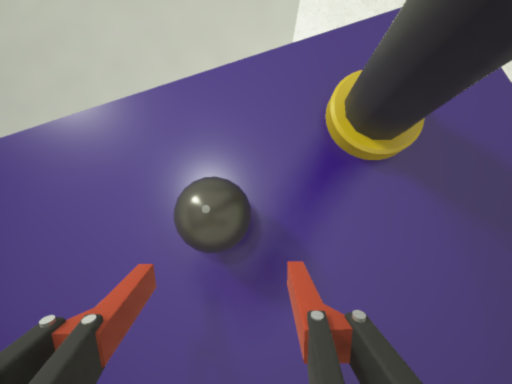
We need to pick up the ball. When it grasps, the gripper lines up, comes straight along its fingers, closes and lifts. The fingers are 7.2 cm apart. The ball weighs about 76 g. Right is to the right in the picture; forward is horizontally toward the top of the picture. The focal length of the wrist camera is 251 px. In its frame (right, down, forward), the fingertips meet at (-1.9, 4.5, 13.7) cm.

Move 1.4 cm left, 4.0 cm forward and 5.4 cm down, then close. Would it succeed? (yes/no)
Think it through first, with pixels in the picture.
Open fingertips: (168, 214) and (260, 212)
Their height above the table: 4.1 cm
Way in: clear.
The fingers overlap it by 2.2 cm from their tips.
Width at the pads: 5.8 cm
Once gripped, the pads press on it about 10° from head-on.
Weight: about 76 g
Center of mass: (213, 214)
The pads can hold that.
Answer: yes
